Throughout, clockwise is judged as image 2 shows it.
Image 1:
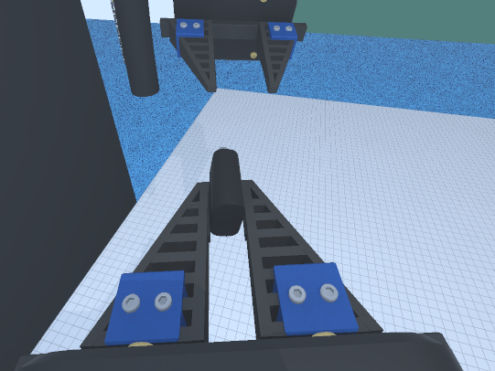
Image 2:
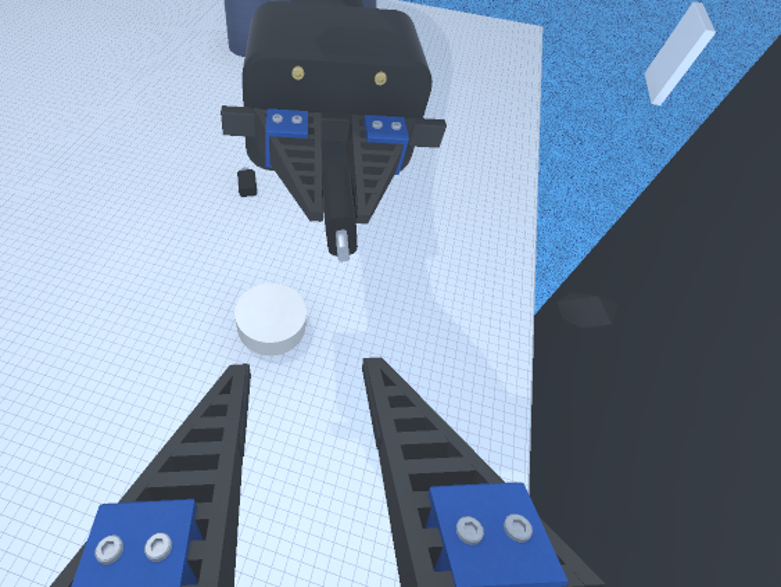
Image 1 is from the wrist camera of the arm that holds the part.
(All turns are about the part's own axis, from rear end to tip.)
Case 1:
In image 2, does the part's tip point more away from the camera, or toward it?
Toward
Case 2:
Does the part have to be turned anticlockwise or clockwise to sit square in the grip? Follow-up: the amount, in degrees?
11.6° clockwise
